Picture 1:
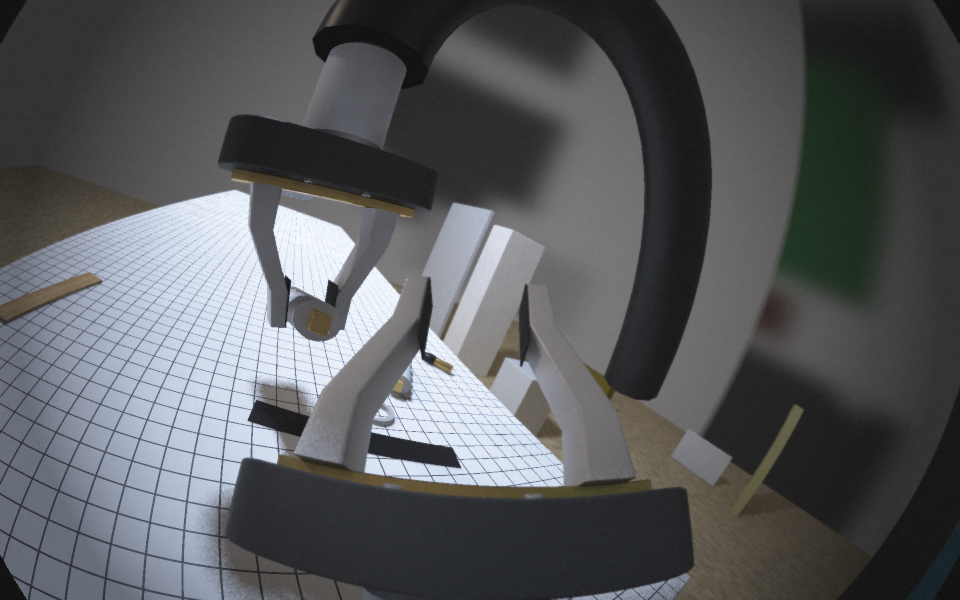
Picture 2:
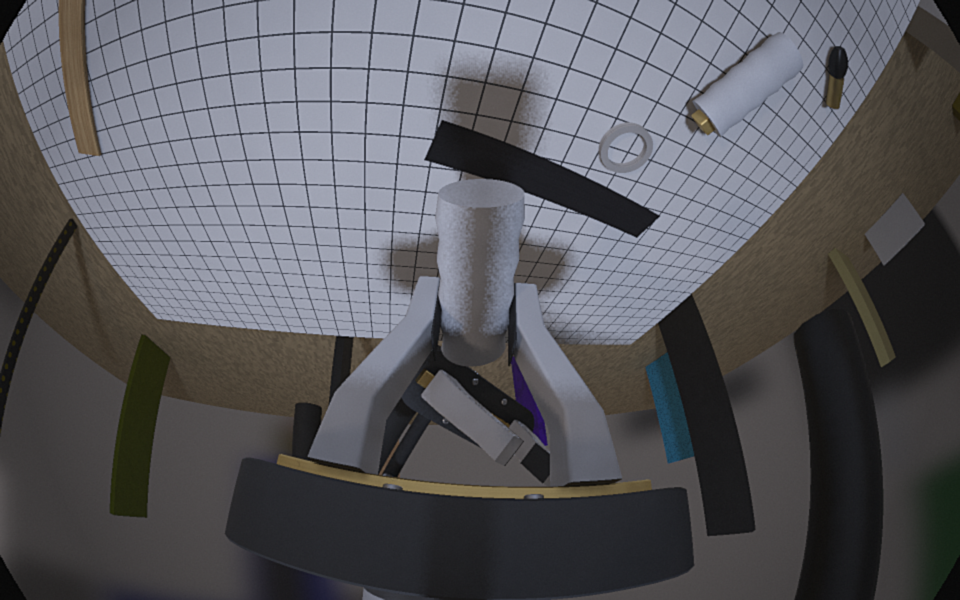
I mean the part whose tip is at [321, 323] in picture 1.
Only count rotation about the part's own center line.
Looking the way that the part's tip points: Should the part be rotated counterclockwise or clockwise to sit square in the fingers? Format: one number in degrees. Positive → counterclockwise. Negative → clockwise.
-14
